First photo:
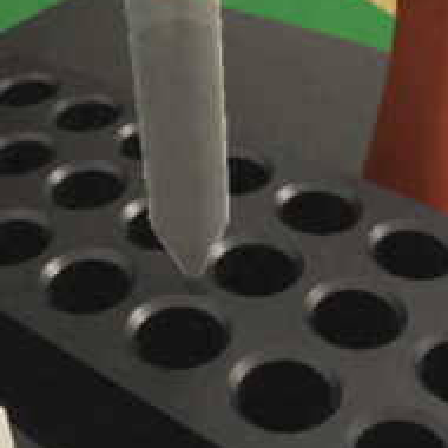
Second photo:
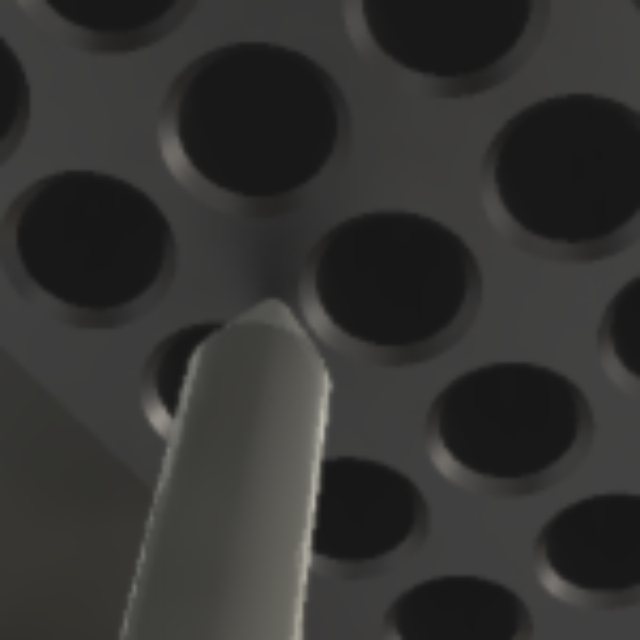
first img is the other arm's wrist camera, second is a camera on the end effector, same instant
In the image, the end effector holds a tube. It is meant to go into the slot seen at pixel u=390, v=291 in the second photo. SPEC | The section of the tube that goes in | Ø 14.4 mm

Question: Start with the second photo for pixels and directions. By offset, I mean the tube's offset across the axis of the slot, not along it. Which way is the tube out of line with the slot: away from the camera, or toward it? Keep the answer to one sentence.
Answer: It is out of line away from the camera.
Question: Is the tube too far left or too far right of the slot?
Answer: left
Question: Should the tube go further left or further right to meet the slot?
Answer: right
